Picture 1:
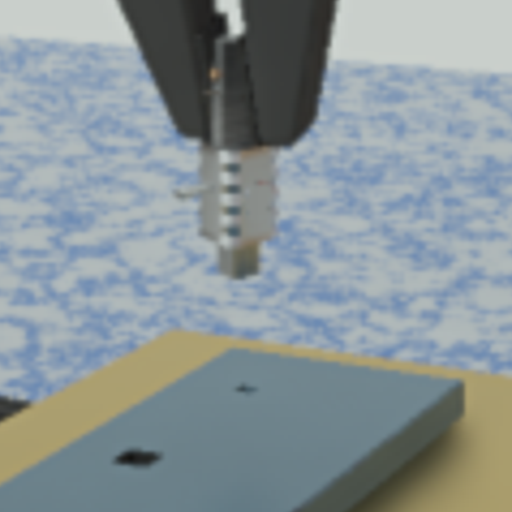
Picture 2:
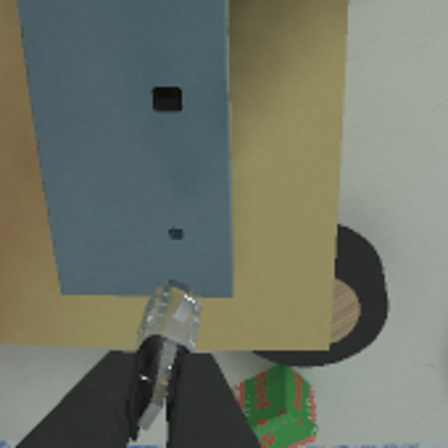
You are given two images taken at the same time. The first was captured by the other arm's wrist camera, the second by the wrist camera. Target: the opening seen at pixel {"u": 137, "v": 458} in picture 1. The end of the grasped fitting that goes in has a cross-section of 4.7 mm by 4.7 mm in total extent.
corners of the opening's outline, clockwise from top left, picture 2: (151,86), (181,86), (182,112), (153,112)
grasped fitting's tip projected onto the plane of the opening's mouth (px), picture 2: (183,236)

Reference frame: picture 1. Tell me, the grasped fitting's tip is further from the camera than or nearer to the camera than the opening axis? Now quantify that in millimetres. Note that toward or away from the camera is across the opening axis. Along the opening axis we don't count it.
further, 28 mm
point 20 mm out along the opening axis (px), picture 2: (156,161)

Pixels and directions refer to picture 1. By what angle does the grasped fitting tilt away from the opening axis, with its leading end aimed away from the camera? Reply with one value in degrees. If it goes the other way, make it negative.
6
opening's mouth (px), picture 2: (167,99)

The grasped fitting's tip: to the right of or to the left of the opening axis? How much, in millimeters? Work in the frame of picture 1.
right, 14 mm

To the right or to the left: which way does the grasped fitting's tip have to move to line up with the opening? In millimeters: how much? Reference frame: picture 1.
left, 14 mm
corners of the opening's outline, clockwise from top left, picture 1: (108,461), (129,448), (166,455), (146,468)

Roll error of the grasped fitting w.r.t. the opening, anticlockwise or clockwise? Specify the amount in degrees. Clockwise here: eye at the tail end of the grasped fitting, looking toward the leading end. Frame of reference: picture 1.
clockwise, 28°

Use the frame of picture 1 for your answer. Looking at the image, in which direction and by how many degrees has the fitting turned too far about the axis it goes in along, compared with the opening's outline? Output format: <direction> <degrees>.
clockwise 28

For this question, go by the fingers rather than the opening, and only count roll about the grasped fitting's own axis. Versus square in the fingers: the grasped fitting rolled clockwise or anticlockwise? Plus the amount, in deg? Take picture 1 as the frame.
clockwise, 28°
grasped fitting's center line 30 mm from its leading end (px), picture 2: (152,402)
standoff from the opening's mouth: 16 mm
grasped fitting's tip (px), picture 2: (177,291)
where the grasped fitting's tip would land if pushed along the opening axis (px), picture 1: (239,386)
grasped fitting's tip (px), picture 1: (238,272)
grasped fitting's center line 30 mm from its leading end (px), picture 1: (238,61)
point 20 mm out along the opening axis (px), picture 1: (135,305)
